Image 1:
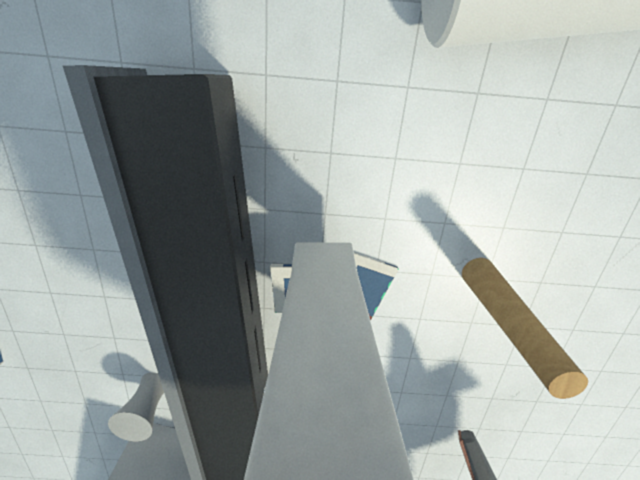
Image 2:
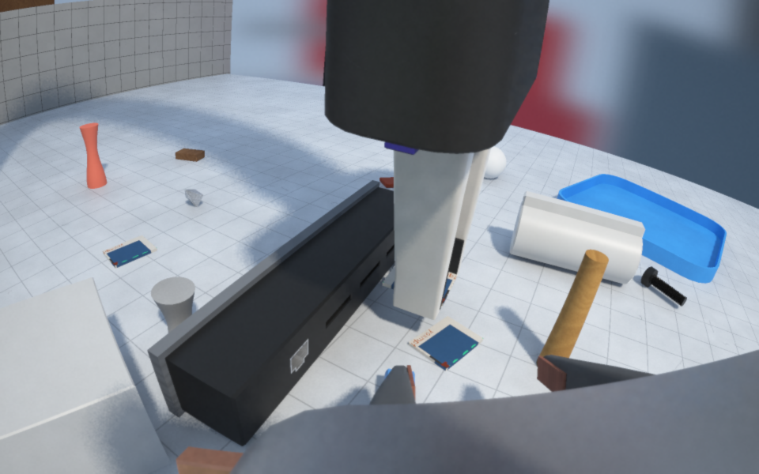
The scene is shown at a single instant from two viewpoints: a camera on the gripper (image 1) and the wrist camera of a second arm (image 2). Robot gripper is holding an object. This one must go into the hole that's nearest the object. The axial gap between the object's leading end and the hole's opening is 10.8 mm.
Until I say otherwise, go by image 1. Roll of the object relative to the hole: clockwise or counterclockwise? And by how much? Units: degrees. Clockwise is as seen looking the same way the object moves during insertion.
counterclockwise, 7°
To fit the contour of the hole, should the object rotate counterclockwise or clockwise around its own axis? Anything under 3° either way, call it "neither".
clockwise
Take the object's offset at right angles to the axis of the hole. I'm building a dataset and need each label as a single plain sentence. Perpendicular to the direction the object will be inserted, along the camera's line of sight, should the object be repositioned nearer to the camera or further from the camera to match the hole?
It should be repositioned further from the camera.
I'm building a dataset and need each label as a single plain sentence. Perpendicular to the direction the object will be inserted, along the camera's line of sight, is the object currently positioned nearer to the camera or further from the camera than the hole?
It is positioned nearer to the camera.
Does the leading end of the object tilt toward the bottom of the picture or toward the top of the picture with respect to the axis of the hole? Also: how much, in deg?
up, 1°
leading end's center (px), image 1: [272, 289]
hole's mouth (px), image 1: [249, 287]
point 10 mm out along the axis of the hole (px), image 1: [273, 286]
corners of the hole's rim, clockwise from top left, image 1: [246, 259], [253, 309], [251, 313], [245, 263]
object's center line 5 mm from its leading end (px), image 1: [285, 289]
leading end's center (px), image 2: [391, 270]
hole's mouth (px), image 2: [370, 274]
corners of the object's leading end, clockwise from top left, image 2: [401, 256], [400, 259], [382, 285], [382, 282]
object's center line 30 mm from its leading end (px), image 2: [446, 288]
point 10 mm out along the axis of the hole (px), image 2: [388, 279]
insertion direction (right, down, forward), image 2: [-0.91, -0.27, 0.30]
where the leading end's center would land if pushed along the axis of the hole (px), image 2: [372, 264]
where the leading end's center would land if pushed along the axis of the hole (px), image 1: [246, 290]
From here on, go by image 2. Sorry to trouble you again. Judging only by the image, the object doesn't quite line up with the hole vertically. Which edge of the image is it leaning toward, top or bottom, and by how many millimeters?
Top, 5.3 mm
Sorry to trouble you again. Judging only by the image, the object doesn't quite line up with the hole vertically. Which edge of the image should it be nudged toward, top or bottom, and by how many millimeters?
Bottom, 5.3 mm
